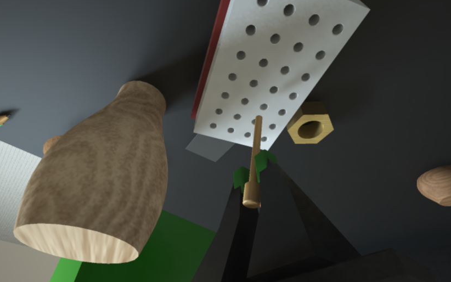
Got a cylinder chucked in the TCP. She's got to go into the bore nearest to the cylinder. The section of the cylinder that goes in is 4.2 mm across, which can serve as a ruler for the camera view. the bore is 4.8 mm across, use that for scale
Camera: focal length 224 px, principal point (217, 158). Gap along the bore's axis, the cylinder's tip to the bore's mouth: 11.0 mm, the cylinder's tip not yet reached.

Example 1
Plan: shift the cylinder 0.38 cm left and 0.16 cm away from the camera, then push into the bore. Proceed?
Not yet. That move goes the wrong way. Tilt the cylinder's back end 8° right, pivoting on its tip. Shift the cylinder 0.38 cm right and 0.16 cm away from the camera. Then guide it straight in.
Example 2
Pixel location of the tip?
(259, 117)
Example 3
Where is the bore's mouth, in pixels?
(264, 107)
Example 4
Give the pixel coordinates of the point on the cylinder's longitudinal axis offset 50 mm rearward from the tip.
(252, 190)
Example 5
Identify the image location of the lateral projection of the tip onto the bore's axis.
(265, 118)
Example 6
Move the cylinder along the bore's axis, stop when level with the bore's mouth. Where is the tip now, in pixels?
(257, 106)
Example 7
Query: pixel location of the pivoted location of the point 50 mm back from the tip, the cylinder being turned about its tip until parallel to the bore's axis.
(267, 188)
